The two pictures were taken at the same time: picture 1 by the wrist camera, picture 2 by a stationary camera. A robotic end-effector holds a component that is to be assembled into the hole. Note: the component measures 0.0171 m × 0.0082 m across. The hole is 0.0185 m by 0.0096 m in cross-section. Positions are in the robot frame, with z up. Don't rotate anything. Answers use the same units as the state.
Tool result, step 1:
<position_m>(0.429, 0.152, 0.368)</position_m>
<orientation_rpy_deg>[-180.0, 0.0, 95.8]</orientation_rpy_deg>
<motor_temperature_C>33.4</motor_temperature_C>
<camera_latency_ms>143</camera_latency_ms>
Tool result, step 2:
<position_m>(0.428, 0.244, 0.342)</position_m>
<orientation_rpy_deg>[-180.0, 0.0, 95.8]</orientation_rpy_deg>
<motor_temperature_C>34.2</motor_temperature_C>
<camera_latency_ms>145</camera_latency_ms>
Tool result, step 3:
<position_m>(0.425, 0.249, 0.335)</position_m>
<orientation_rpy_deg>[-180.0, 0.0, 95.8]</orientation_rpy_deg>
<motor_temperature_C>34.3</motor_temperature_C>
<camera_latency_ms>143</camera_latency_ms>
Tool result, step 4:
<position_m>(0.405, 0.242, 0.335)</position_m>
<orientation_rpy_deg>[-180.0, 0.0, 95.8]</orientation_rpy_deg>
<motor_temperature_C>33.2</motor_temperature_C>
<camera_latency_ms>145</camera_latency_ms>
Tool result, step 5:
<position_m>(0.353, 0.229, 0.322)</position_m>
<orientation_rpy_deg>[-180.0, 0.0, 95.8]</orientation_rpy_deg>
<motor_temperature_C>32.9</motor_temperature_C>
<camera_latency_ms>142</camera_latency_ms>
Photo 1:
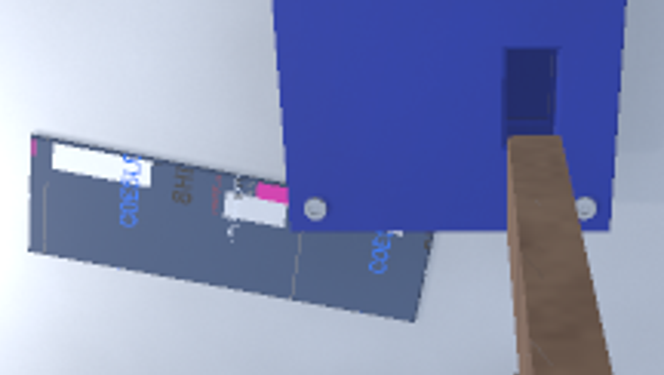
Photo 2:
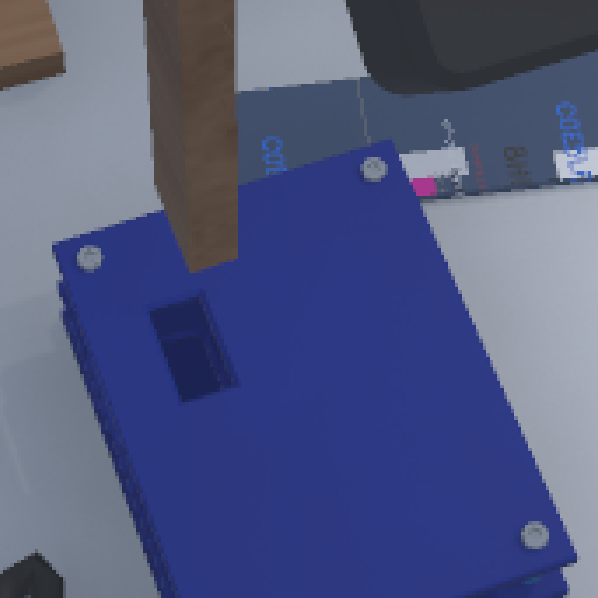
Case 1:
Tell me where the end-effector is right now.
(0.353, 0.229, 0.322)

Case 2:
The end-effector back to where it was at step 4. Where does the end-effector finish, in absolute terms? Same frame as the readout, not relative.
(0.405, 0.242, 0.335)

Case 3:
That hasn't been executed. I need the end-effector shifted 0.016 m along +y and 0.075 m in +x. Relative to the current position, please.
(0.075, 0.016, 0.000)
